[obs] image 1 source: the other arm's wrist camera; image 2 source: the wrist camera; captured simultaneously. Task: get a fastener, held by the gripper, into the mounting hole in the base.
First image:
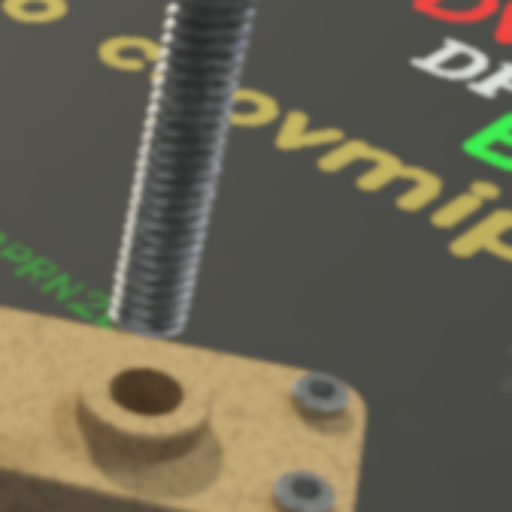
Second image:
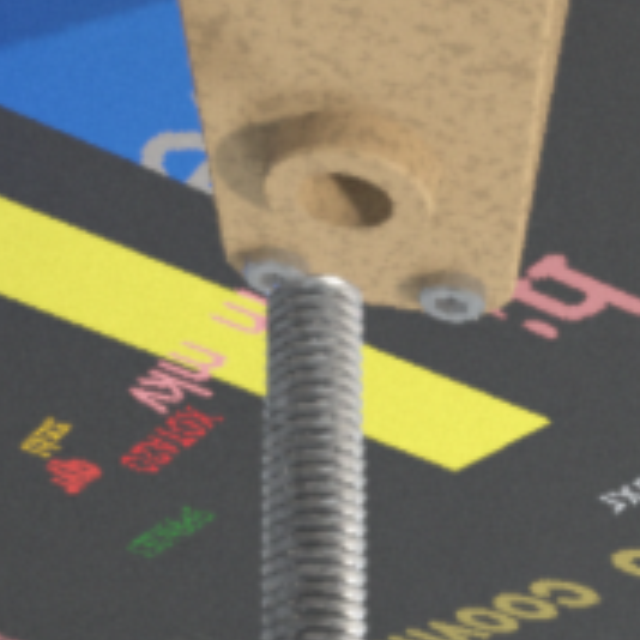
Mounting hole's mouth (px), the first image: (146, 391)
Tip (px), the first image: (146, 321)
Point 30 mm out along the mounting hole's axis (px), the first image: (193, 151)
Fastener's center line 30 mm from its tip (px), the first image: (207, 32)
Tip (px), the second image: (313, 296)
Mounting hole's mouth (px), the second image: (345, 201)
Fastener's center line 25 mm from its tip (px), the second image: (313, 586)
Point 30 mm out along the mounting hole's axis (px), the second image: (271, 530)
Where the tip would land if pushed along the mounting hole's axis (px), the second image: (336, 192)
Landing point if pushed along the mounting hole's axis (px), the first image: (133, 392)
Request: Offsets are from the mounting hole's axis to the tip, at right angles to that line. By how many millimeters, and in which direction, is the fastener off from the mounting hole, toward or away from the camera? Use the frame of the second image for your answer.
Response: 1.2 mm toward the camera
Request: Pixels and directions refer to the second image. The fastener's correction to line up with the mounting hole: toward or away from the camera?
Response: Away
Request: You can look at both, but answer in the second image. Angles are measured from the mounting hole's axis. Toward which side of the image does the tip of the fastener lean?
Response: Left
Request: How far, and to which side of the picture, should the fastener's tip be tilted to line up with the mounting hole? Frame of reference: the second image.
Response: 11° to the right
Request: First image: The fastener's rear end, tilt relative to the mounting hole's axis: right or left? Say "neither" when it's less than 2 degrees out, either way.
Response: neither
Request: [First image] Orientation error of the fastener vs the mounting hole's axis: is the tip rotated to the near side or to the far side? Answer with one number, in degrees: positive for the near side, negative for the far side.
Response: 11
